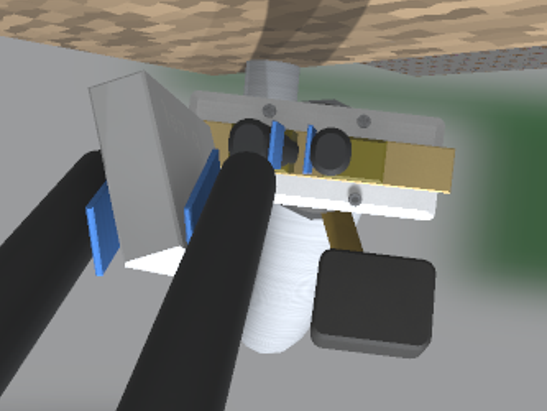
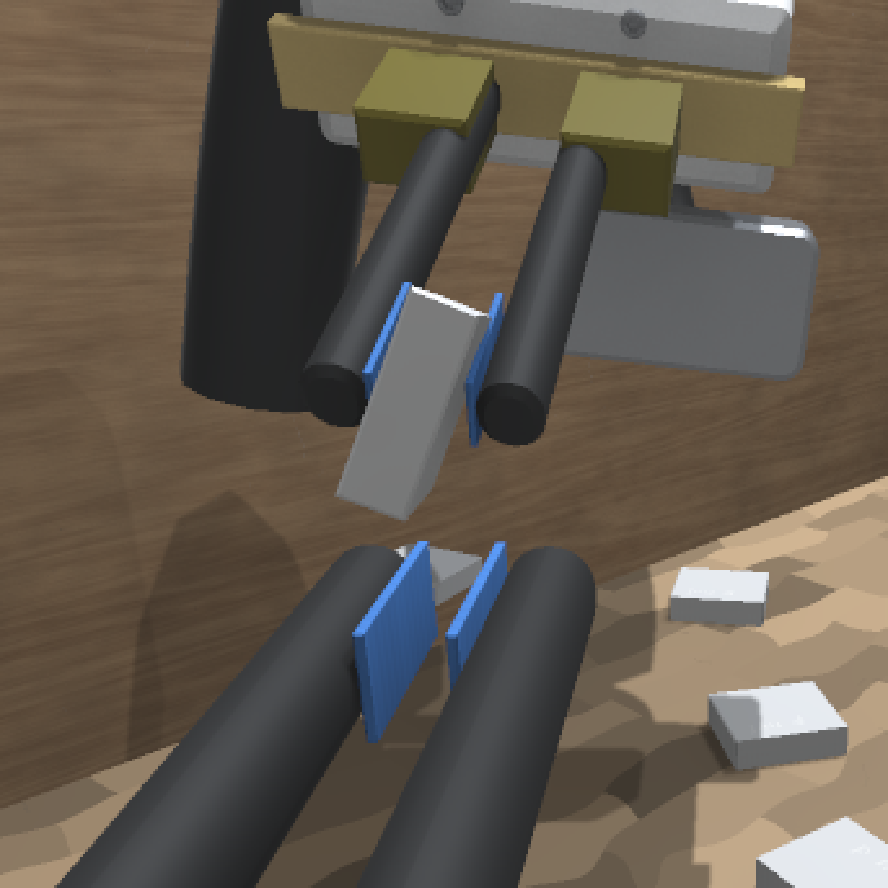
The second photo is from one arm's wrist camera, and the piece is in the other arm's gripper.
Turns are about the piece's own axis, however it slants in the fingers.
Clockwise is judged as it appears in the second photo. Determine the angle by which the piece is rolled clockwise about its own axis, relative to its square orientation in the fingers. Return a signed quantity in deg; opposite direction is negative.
16
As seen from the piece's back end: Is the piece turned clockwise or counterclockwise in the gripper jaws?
counterclockwise
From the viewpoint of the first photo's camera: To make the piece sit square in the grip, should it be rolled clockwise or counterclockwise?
clockwise
